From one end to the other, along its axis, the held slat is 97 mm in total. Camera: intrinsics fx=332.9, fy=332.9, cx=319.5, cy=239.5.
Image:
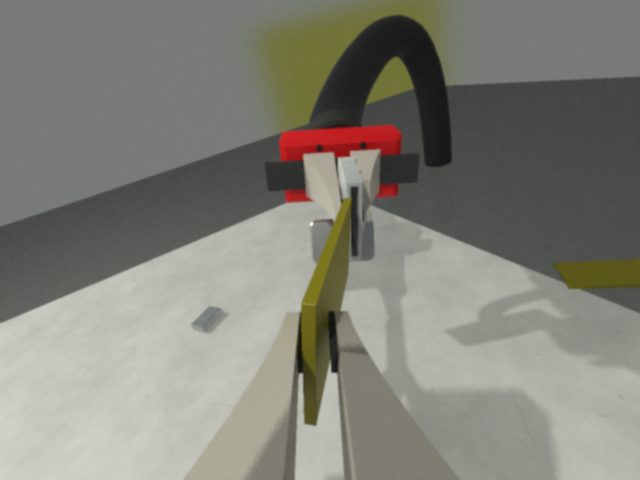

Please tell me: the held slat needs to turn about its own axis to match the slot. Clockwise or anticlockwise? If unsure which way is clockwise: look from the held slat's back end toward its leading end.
anticlockwise
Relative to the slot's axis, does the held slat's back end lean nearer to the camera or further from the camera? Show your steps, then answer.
Leading end at (346, 237)
50 mm back along its center line: (333, 284)
If it were straight, that would be at (357, 296)
The difference has a component of 15.0 px nearer to the camera
At about 1.94 px/mm, that's 15.0 / 1.94 = 7.7 mm
Its back end leans asin(7.7 / 50) = 9° that way, so its leading end points further from the camera
Answer: nearer
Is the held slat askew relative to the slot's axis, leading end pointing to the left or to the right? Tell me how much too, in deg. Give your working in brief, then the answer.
Leading end at (346, 237)
50 mm back along its center line: (333, 284)
If it were straight, that would be at (357, 296)
The difference has a component of 20.8 px to the left
At about 2.45 px/mm, that's 20.8 / 2.45 = 8.5 mm
Its back end leans asin(8.5 / 50) = 10° that way, so its leading end points to the right
Answer: 10° right
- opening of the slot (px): (354, 223)
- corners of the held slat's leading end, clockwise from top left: (344, 197), (351, 198), (348, 272), (341, 272)
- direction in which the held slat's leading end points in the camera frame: [0.18, -0.39, 0.90]
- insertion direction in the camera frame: [-0.02, -0.50, 0.87]
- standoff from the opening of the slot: 11.2 mm
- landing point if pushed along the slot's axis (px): (344, 227)
